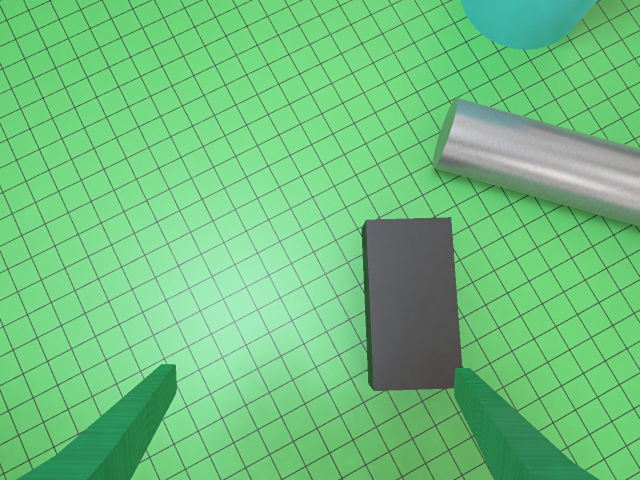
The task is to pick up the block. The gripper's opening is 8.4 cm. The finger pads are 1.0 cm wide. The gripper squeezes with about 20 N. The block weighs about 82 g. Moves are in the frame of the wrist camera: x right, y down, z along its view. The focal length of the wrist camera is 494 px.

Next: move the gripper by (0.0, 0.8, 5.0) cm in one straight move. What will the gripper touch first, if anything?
Nothing
